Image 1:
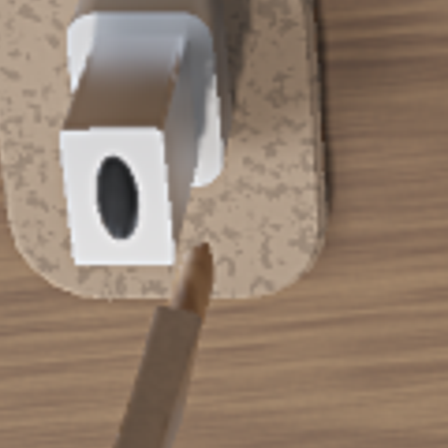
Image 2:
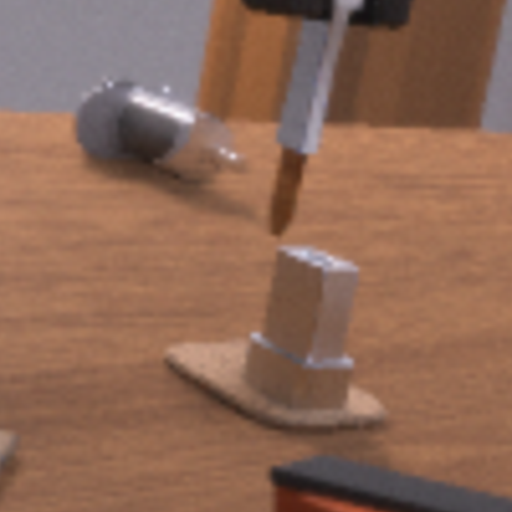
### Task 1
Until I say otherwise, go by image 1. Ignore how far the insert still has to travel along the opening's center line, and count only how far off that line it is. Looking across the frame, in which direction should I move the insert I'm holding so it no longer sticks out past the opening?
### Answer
To the left.
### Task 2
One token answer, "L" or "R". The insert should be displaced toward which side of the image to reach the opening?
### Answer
L
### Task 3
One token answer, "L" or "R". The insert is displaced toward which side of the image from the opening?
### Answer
R
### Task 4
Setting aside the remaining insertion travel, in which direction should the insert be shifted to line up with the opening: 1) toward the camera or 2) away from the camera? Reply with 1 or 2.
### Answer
1
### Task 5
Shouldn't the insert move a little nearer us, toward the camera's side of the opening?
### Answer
Yes
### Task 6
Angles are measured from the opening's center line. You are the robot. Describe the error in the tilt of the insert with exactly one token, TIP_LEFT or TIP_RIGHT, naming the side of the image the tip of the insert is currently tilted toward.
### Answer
TIP_RIGHT
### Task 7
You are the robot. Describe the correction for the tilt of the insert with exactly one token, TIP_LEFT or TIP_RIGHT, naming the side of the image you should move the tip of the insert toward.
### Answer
TIP_LEFT
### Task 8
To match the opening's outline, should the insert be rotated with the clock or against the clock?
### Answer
against
